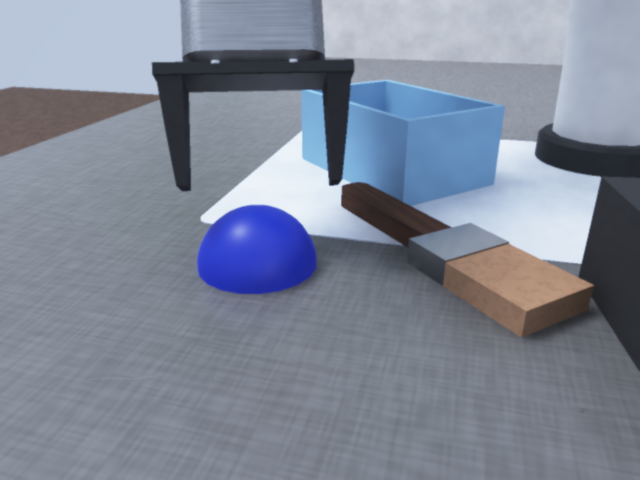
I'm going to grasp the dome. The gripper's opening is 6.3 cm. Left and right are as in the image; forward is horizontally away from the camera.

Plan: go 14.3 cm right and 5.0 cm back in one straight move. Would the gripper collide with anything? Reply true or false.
true
